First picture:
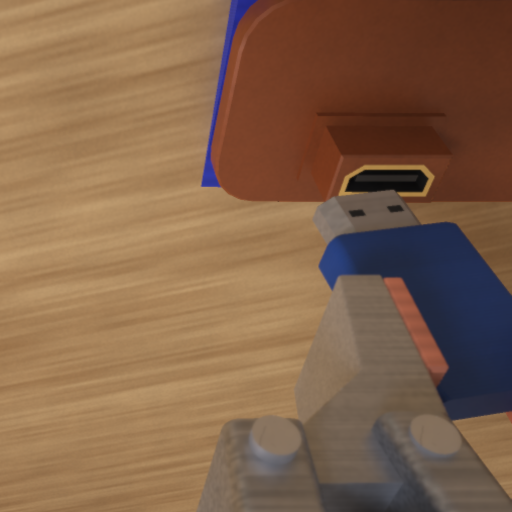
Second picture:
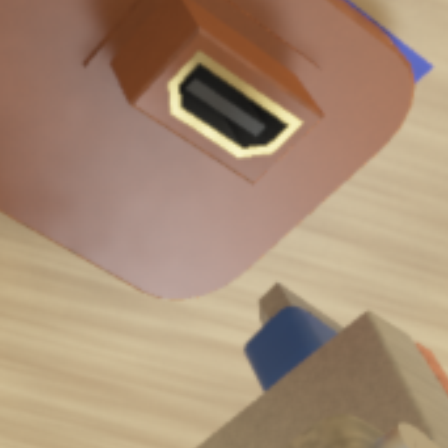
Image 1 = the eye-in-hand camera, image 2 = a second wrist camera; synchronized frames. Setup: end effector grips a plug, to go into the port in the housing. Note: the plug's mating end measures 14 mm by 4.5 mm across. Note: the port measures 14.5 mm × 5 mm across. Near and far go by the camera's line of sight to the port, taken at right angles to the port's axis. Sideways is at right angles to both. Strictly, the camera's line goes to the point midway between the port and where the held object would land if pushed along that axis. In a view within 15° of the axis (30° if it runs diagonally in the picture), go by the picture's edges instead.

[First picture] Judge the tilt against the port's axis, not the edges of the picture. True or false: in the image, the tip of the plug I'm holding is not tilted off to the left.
False

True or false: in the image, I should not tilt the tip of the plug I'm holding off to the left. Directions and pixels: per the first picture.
True

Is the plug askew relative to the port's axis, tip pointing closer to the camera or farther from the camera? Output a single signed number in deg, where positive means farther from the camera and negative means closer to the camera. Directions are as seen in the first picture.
-10

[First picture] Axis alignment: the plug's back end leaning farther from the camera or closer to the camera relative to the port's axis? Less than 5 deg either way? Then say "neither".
farther

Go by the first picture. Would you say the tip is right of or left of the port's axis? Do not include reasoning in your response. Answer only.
left

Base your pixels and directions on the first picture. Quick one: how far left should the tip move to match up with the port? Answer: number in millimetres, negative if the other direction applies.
-5.6

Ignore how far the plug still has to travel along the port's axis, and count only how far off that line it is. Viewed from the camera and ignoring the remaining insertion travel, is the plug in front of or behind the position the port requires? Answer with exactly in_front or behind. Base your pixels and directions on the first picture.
in_front
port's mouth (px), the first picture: [388, 180]
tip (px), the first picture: [358, 203]
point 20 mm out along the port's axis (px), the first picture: [430, 253]
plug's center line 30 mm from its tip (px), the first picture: [462, 359]
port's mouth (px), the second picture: [228, 111]
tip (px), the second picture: [308, 328]
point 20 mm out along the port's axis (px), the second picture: [288, 213]
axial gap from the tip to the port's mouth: 19.0 mm
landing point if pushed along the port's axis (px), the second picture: [253, 227]
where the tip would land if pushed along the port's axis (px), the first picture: [323, 136]
